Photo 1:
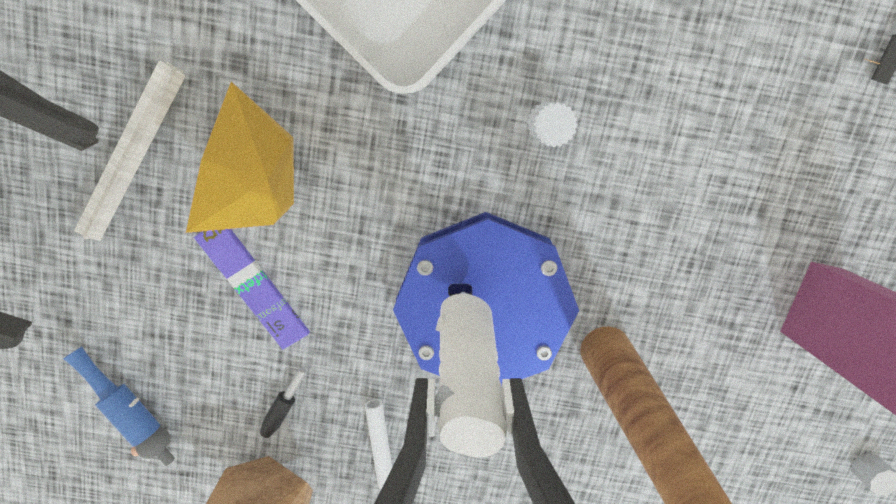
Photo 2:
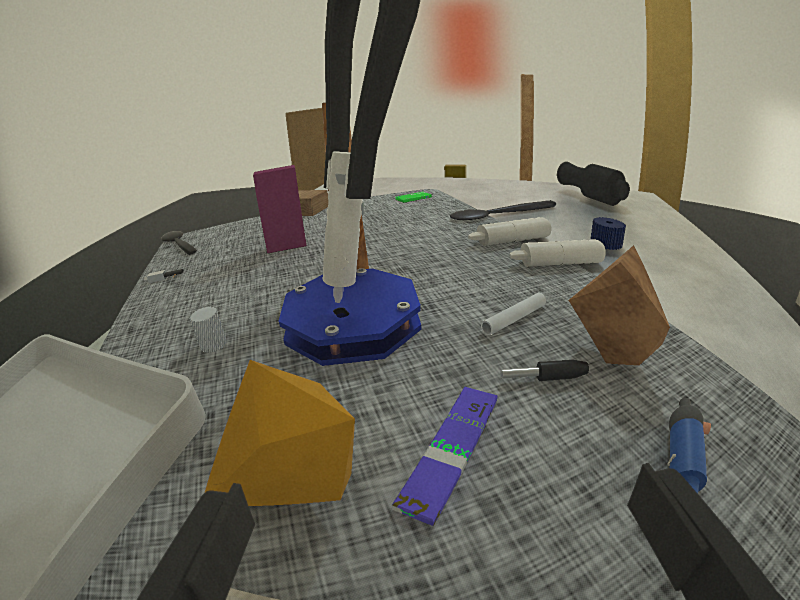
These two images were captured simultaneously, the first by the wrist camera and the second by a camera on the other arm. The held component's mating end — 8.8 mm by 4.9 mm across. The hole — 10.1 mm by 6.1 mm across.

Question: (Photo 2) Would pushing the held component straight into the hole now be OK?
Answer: No. Swing the held component's back end 11 degrees left and 4 degrees towards the camera, pivoting on its tip. Turn it 22 degrees counterclockwise, as seen from its back end. Move the held component 0.8 mm right and 2.0 mm towards the camera. Then slide it straight in.
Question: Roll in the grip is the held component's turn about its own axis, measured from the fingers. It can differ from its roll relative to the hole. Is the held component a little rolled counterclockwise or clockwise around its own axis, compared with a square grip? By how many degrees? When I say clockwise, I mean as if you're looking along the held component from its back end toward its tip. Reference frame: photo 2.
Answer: 22 degrees clockwise
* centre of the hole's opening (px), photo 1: (460,290)
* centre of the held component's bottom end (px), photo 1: (465,295)
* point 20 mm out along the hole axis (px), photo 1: (461,309)
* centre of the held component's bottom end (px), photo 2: (337,301)
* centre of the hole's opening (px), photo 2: (341,312)
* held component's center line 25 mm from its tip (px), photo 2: (340,254)
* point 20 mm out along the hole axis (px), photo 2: (335,277)
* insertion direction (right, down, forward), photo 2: [0.06, 0.86, 0.50]
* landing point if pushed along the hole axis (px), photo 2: (339,310)
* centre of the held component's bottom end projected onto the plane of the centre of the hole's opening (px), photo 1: (465,290)
